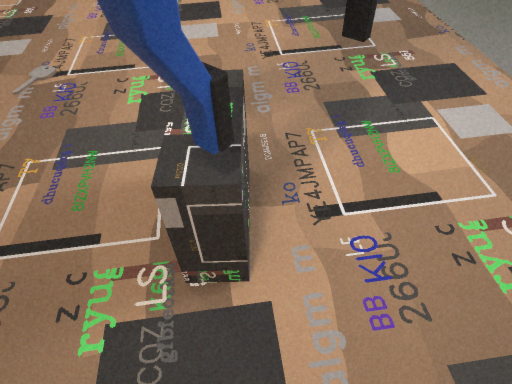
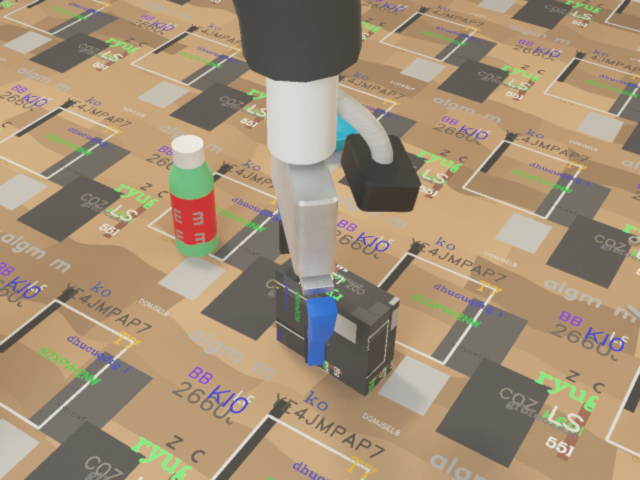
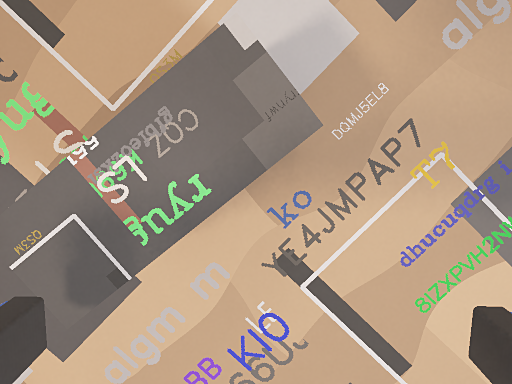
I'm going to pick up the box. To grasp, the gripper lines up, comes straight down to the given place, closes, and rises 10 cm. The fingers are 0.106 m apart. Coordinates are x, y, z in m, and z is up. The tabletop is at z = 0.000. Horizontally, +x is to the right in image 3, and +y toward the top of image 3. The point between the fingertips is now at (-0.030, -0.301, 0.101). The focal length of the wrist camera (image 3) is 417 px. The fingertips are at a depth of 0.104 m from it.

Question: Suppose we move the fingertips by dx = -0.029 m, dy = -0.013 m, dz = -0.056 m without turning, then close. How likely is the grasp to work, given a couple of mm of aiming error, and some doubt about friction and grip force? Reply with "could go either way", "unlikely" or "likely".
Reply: unlikely

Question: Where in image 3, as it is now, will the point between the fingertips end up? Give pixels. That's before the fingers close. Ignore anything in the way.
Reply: (183, 289)

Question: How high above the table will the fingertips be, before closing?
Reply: 0.045 m

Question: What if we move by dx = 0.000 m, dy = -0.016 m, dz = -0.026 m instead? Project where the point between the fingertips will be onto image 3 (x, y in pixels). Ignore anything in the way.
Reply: (257, 336)

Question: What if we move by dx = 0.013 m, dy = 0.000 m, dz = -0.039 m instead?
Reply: (295, 272)

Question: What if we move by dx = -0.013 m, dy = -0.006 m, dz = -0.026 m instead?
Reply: (215, 306)

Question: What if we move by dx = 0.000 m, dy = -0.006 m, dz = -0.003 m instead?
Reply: (257, 341)

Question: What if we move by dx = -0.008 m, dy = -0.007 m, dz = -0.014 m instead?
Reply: (231, 327)

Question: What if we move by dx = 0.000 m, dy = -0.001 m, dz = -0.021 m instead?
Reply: (257, 297)
